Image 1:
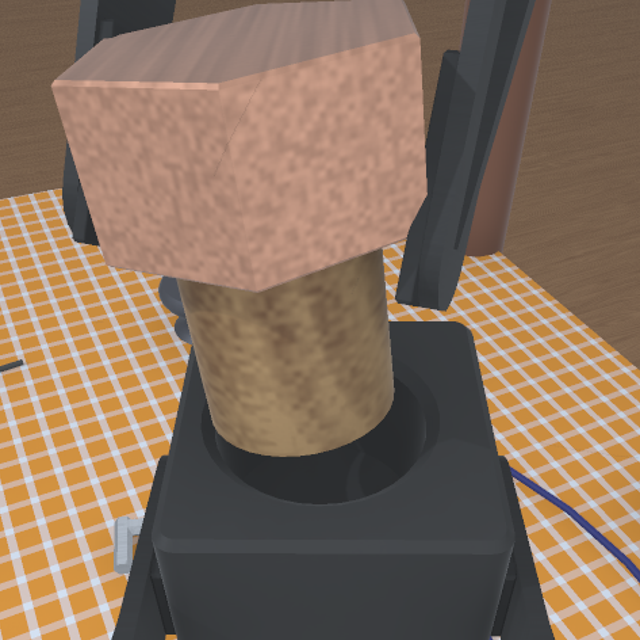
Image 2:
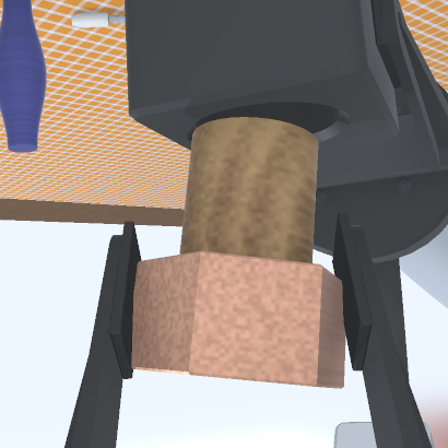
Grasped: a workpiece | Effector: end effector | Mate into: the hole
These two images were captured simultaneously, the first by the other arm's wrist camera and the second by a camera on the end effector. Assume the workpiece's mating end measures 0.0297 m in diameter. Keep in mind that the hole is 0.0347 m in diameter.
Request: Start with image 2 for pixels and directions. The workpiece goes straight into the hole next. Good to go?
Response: No. Tilt the workpiece's rear end 8° right and 5° away from the camera, pivoting on its tip. Shift the workpiece 3 mm right. Then slide it straight in.
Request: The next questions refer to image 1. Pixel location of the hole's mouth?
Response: (320, 414)
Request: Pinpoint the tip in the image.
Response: (302, 397)
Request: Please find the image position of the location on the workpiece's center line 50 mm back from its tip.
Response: (247, 70)
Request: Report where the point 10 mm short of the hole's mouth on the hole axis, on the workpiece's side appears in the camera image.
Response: (319, 366)
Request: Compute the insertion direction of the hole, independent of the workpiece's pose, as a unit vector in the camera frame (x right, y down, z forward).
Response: [0.01, 0.73, 0.68]
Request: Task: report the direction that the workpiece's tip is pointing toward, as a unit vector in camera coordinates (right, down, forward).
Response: [0.12, 0.81, 0.58]
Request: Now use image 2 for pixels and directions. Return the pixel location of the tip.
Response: (255, 142)
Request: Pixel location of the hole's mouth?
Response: (267, 130)
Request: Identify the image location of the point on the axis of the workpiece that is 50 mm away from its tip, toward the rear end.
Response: (237, 359)
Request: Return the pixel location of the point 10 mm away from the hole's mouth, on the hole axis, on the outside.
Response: (270, 171)
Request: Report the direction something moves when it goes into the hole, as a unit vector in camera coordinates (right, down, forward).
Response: [-0.06, -0.98, 0.20]
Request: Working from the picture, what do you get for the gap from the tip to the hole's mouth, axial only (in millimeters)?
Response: 3 mm
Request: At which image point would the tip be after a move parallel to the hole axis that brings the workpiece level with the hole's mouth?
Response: (254, 131)
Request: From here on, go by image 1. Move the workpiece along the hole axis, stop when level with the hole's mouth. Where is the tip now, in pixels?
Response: (302, 409)
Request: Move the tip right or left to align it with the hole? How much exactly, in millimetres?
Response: Right, 3 mm
